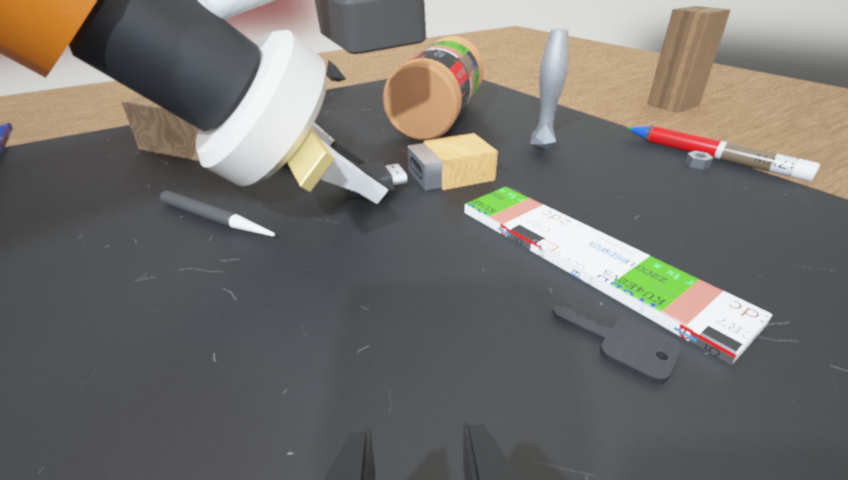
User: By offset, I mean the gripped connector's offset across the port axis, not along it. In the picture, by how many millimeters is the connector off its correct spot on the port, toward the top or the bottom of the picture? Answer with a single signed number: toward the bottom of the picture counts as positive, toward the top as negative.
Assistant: +2 mm
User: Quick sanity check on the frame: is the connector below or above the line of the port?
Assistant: Below
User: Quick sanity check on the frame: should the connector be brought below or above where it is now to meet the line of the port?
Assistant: Above
